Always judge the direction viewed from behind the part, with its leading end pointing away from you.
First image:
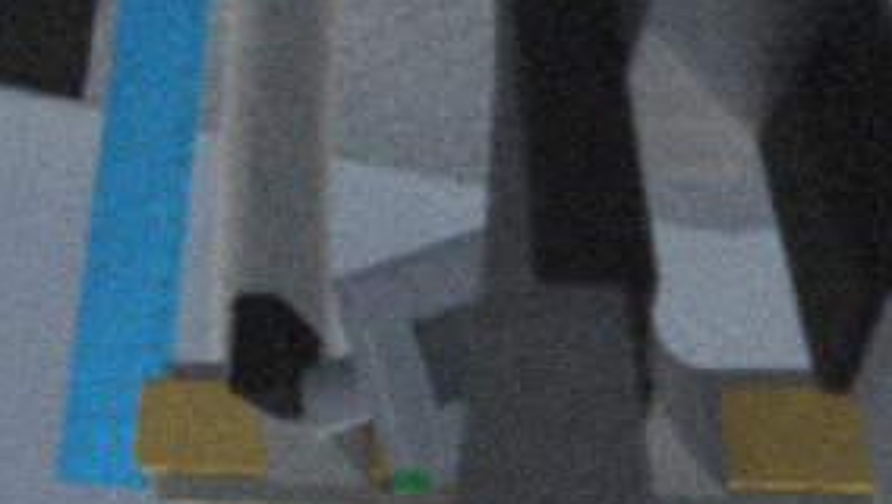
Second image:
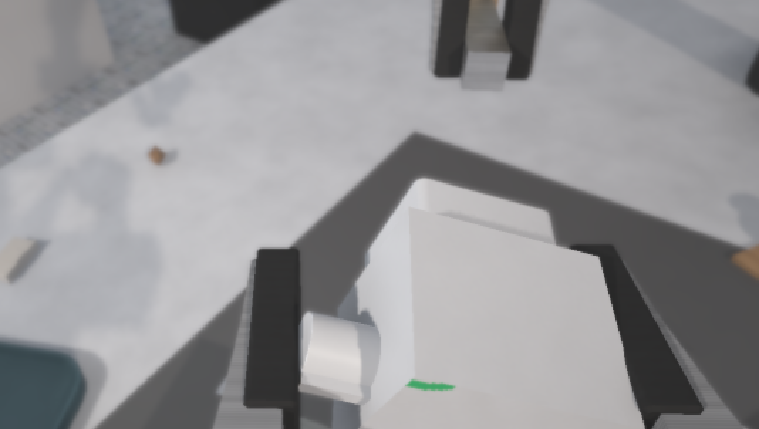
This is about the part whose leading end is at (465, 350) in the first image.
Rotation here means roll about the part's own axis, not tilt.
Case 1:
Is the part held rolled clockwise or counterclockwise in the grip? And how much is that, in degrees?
18° clockwise
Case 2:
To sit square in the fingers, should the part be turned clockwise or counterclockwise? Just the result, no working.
Counterclockwise
